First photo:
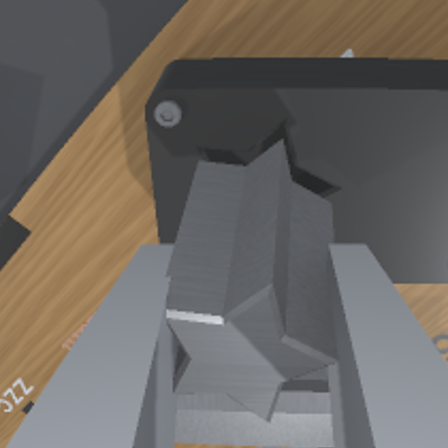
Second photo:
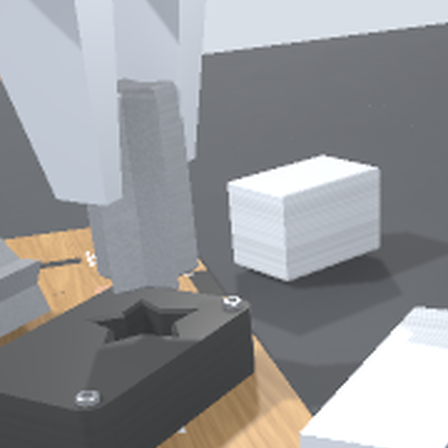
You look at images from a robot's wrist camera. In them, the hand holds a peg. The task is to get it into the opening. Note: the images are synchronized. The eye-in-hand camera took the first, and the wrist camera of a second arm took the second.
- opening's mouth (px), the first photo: (262, 187)
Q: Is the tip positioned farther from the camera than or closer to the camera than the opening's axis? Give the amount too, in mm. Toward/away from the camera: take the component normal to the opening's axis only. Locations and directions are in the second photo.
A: 3 mm closer
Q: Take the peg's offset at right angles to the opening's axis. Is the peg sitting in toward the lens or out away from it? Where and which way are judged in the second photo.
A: in
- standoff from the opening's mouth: 14 mm
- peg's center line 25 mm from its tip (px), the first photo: (251, 265)
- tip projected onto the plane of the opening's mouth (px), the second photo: (154, 323)
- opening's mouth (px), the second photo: (141, 321)
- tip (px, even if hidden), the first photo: (259, 198)
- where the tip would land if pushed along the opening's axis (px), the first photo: (262, 169)
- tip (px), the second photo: (148, 278)
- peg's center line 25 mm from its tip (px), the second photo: (136, 191)
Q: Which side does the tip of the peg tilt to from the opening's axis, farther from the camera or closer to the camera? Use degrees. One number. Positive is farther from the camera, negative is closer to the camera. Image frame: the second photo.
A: 0
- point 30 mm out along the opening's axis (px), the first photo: (254, 260)
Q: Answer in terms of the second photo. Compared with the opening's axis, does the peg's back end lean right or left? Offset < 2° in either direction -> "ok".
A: ok
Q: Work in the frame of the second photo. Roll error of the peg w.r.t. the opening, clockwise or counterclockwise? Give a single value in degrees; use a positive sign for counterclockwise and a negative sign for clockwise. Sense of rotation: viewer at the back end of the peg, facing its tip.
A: -2
